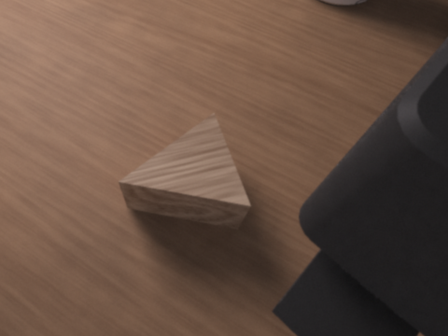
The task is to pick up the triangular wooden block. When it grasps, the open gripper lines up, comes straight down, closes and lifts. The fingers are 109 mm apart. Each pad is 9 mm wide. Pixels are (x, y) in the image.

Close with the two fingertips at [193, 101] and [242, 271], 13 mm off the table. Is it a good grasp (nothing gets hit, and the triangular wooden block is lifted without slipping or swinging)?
Yes.
